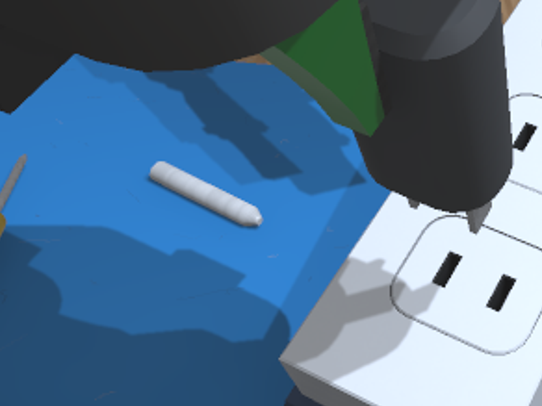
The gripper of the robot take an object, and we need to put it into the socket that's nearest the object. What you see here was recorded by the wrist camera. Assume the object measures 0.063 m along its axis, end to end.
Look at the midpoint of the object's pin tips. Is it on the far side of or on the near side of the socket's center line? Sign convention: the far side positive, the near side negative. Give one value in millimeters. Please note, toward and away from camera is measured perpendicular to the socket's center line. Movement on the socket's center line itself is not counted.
4.0

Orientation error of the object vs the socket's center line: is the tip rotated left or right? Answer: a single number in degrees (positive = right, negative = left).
1

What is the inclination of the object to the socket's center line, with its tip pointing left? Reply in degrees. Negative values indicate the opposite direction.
-1

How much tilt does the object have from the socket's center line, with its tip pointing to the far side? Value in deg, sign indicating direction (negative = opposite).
4

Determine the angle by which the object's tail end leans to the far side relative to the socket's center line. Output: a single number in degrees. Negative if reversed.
-4
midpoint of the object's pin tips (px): [451, 207]
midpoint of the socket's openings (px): [473, 280]
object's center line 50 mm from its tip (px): [413, 43]
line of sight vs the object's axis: 28°
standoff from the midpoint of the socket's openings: 23.7 mm
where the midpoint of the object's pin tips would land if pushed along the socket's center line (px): [461, 265]
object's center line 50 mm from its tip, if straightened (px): [417, 26]
